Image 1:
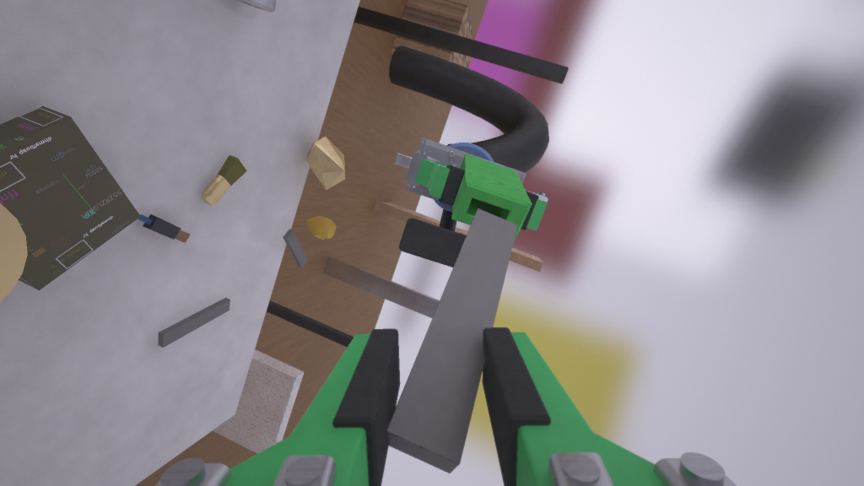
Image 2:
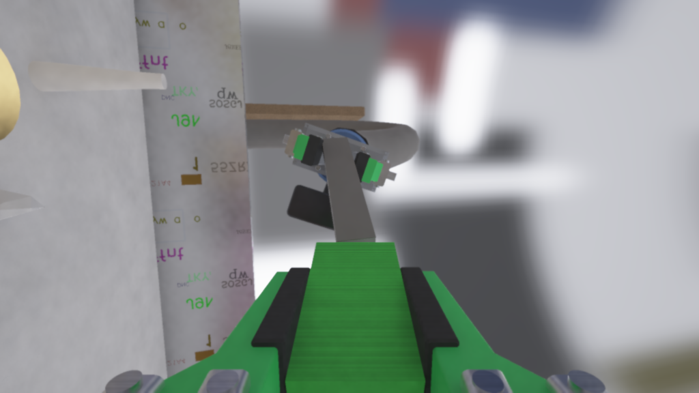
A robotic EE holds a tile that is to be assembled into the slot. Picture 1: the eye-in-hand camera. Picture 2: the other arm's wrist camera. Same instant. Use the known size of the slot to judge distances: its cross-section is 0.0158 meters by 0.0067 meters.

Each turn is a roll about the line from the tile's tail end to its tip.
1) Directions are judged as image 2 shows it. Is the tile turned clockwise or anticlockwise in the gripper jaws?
anticlockwise

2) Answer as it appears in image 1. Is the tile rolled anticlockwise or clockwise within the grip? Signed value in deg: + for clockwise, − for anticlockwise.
+17
